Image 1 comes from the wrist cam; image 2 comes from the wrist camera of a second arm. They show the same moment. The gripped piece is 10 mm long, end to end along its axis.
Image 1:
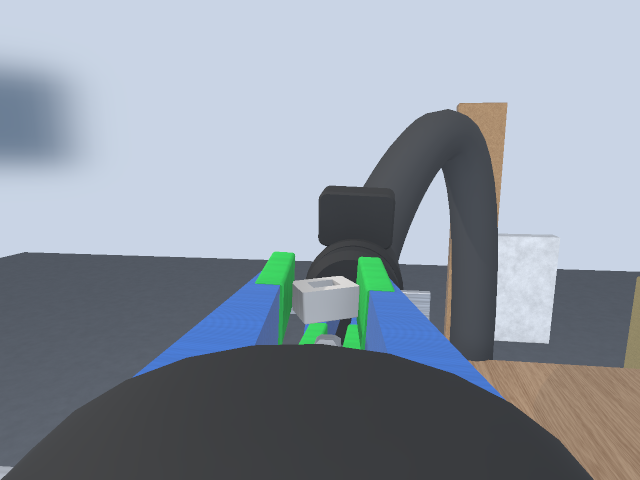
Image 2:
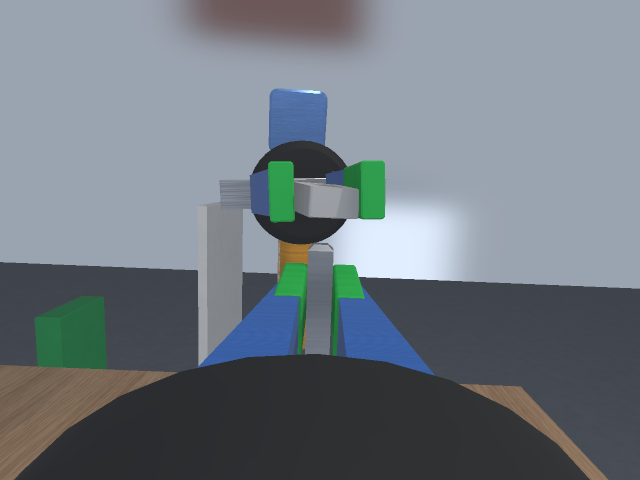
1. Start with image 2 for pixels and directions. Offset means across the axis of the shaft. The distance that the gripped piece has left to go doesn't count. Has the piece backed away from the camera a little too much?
Yes
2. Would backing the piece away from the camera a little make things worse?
Yes
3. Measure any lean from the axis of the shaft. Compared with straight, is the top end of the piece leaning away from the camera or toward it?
Toward
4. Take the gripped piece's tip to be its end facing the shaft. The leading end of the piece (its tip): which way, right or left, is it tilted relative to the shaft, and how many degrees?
Left, 3°
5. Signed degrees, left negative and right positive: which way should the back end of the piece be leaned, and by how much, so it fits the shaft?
-3°
